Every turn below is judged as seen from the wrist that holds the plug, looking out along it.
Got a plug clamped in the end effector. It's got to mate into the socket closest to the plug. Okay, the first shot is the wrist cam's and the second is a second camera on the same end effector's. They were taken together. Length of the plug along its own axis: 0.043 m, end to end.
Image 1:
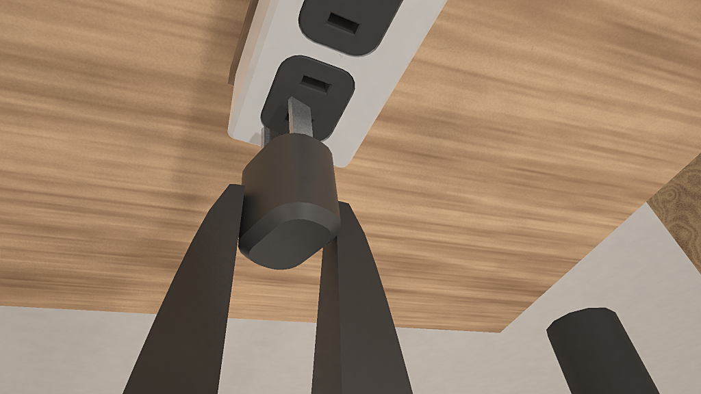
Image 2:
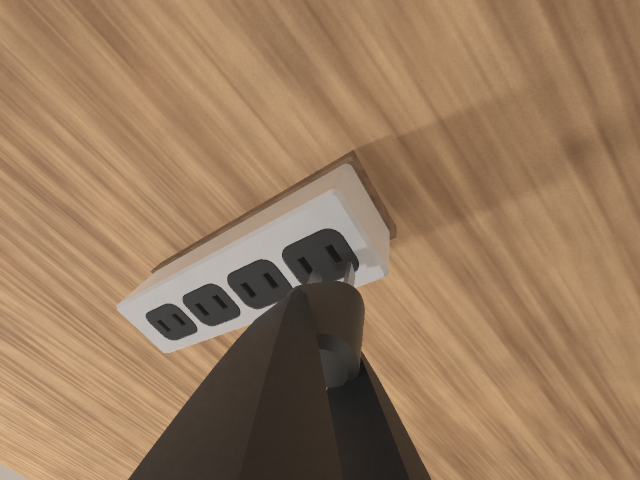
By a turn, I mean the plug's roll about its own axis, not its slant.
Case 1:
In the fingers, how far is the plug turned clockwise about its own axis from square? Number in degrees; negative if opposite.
24

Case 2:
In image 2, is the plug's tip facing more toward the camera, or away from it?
away

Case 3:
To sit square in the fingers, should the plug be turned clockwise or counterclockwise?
counterclockwise
